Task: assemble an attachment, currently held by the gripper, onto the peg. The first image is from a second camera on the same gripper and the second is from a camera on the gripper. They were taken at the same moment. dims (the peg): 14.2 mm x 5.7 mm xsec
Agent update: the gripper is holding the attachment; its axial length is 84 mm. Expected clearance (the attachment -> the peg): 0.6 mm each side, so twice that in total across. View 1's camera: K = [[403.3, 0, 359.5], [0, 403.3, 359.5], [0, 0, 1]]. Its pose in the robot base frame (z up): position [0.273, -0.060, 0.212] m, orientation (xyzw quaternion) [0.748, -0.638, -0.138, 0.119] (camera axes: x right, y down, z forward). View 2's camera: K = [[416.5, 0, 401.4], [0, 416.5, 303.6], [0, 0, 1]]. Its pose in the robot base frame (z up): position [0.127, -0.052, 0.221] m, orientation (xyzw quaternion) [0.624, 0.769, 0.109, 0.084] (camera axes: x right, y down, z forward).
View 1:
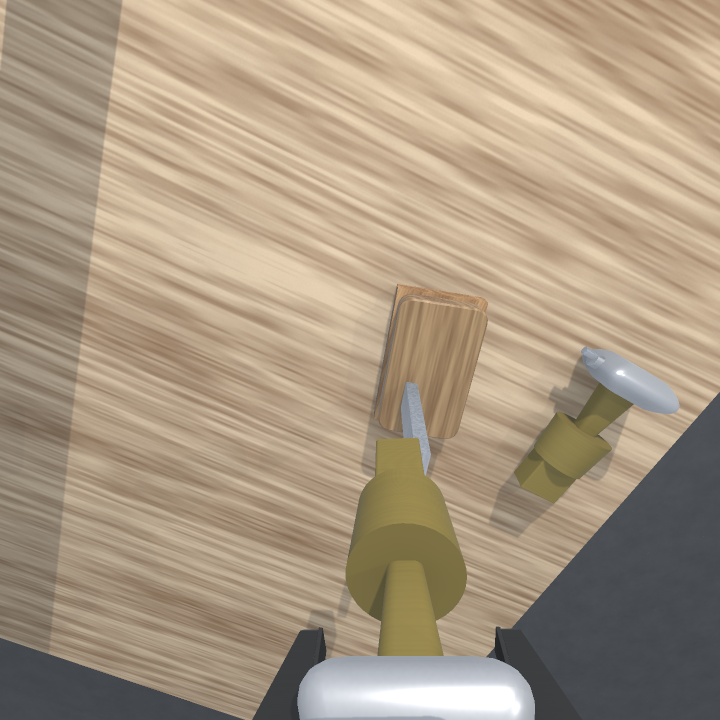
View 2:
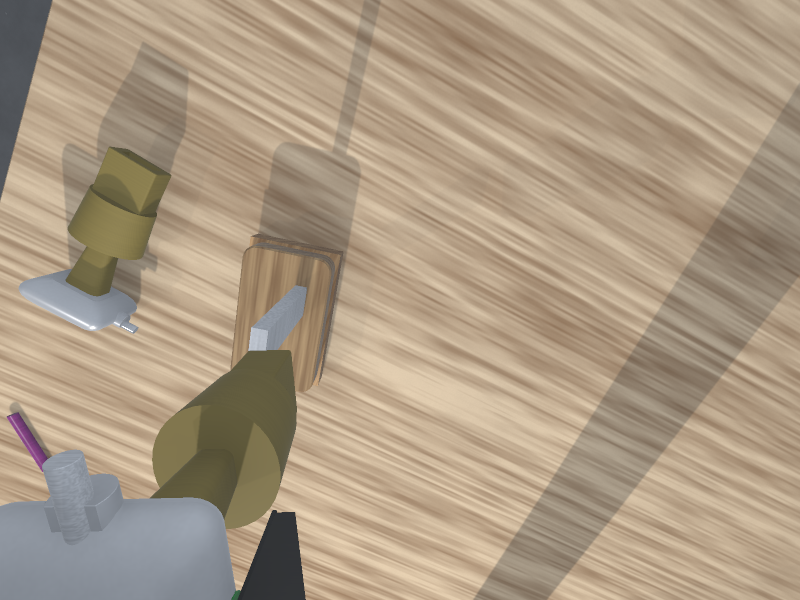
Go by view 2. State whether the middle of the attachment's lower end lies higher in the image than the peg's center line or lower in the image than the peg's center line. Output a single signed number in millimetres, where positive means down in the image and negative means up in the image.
7.9
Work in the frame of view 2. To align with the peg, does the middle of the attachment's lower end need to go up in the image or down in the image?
Up
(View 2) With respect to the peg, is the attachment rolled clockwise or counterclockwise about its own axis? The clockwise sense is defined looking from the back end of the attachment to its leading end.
Counterclockwise
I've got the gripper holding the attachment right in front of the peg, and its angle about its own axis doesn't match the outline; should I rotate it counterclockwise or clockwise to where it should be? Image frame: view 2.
Rotate it 13° clockwise.
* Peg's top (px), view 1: [419, 469]
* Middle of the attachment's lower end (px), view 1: [399, 467]
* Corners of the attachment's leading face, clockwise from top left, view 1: [375, 438], [419, 437], [421, 494], [380, 495]
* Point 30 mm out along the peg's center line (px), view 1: [427, 533]
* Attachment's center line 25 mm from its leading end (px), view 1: [402, 522]
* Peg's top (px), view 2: [257, 348]
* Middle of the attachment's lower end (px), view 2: [272, 382]
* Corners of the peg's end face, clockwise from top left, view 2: [251, 327], [268, 330], [263, 369], [246, 366]
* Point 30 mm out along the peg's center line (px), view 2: [220, 390]
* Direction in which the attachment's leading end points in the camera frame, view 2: [-0.01, -0.27, 0.96]
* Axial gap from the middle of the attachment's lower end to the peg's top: 9.2 mm
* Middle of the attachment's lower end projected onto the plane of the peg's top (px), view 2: [280, 370]
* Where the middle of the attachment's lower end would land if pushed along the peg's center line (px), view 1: [398, 451]
